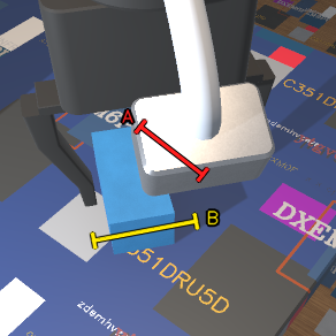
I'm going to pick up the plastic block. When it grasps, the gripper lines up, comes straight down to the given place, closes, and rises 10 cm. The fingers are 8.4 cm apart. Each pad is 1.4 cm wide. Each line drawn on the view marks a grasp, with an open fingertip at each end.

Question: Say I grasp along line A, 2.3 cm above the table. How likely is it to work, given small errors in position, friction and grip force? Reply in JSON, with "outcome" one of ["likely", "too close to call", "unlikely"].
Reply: {"outcome": "unlikely"}
